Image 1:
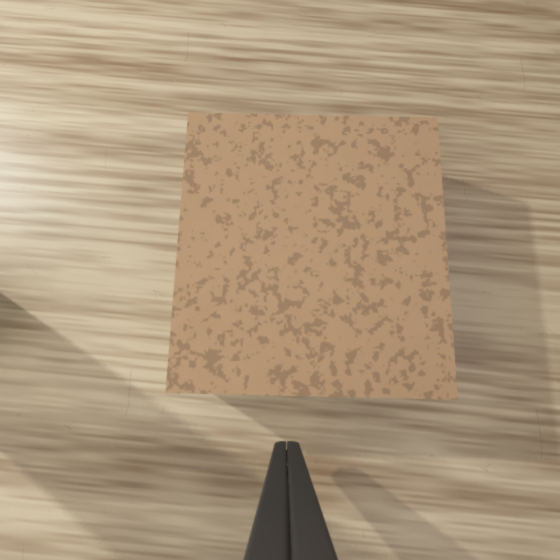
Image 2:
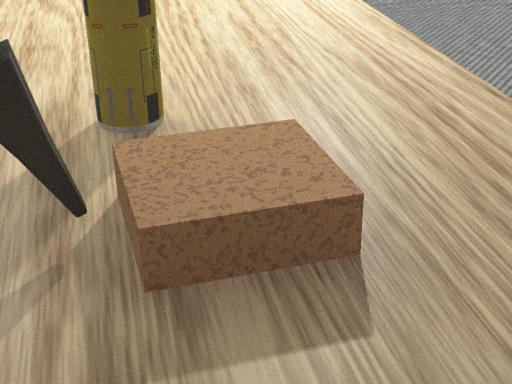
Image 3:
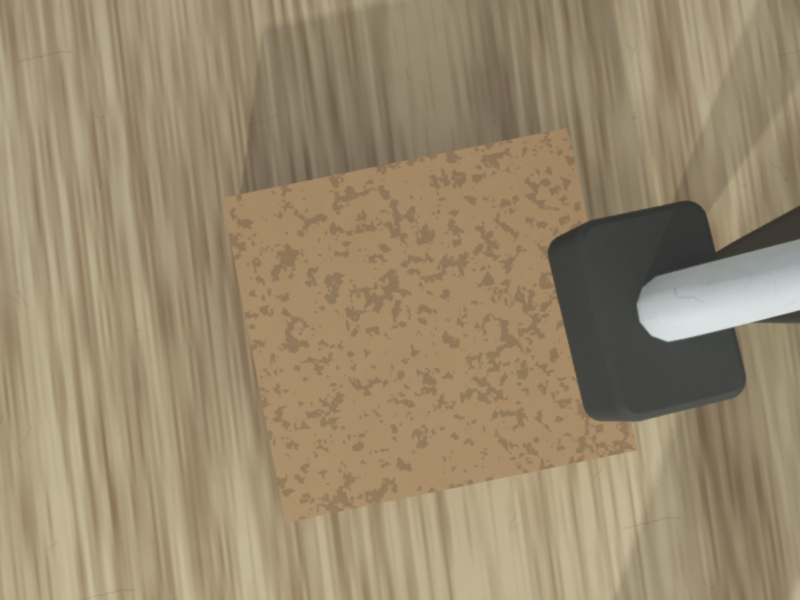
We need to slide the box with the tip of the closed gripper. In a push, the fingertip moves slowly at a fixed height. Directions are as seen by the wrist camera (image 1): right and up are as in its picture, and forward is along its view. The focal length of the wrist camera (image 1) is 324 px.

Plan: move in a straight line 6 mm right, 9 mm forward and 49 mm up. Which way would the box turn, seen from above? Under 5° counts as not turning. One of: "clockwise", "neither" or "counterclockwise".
neither

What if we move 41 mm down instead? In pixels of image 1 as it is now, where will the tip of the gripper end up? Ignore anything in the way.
(286, 540)

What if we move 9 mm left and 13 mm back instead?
(264, 464)

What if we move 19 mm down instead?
(286, 490)
